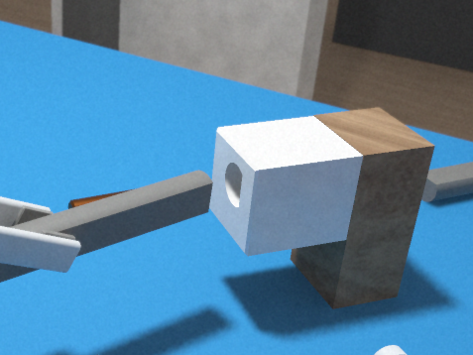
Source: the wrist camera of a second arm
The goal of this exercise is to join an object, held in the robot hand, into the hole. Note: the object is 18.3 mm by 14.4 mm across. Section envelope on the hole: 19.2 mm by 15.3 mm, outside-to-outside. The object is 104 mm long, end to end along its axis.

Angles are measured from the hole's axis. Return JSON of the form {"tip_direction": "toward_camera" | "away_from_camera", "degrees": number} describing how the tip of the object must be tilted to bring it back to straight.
{"tip_direction": "toward_camera", "degrees": 12}
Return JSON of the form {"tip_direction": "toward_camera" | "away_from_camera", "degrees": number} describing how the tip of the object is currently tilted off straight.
{"tip_direction": "away_from_camera", "degrees": 12}
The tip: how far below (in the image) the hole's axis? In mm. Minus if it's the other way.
1
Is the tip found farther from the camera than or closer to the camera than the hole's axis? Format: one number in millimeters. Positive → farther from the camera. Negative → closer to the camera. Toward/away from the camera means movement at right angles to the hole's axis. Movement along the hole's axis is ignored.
1
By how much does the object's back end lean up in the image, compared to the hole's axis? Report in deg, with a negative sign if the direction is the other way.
-8
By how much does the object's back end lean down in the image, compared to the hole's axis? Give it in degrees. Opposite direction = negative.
8
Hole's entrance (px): x=234, y=184
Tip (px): x=203, y=191
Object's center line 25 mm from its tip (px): x=153, y=207
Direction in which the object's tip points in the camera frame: [0.86, -0.23, 0.46]
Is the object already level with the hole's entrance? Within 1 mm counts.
No
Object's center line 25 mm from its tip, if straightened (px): x=146, y=199
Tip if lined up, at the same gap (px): x=203, y=189
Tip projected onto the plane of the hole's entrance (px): x=234, y=186
